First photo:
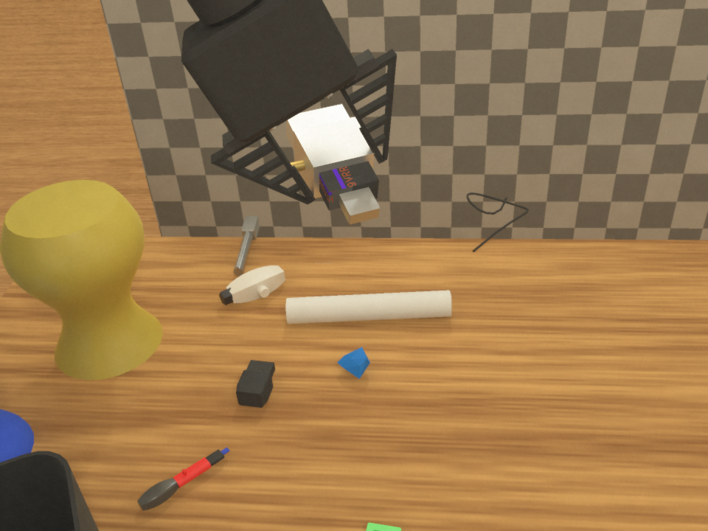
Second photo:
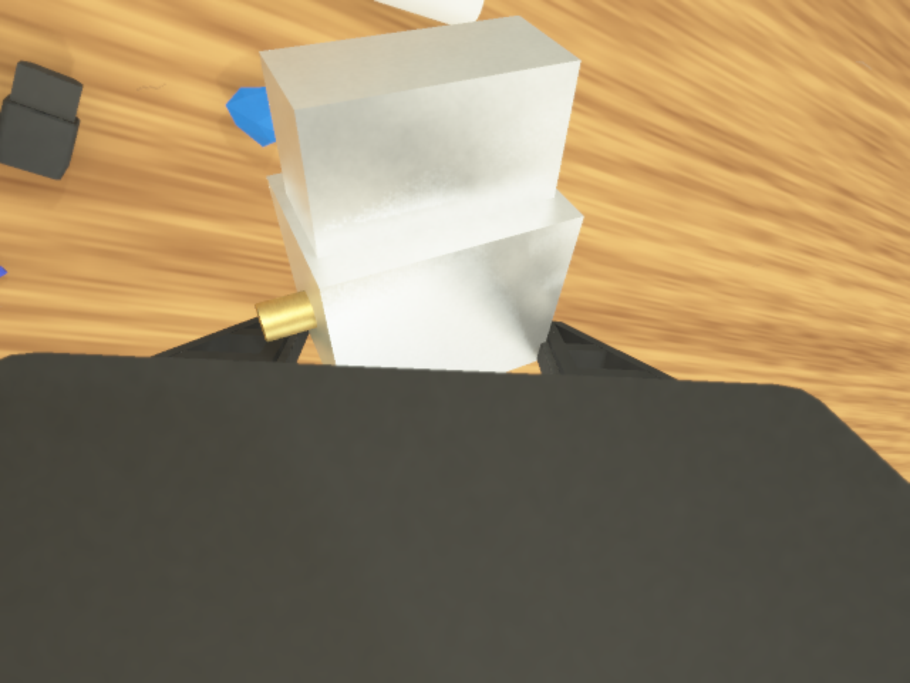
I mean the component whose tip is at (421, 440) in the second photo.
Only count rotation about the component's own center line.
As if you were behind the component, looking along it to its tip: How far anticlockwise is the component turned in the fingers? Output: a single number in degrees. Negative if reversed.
25
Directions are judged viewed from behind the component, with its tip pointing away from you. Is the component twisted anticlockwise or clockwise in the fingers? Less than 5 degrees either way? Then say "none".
anticlockwise
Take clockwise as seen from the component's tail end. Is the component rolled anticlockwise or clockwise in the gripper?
anticlockwise
